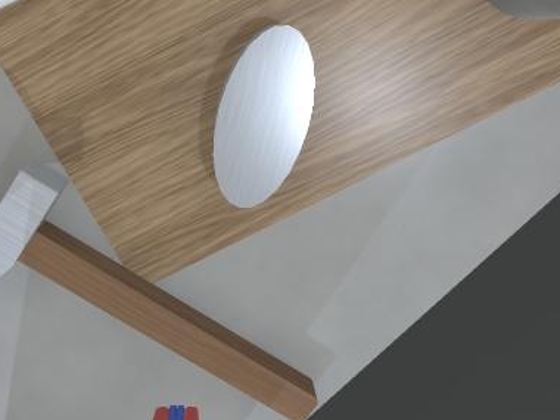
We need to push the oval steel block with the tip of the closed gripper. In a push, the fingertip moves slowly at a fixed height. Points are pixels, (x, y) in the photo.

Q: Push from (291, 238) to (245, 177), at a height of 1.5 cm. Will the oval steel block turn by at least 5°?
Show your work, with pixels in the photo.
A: In the photo, it goes mostly up.
The center of mass is at (261, 115).
The push's line passes left of the center of mass.
Pushing up, left of the center of mass, turns it clockwise.
Answer: Yes
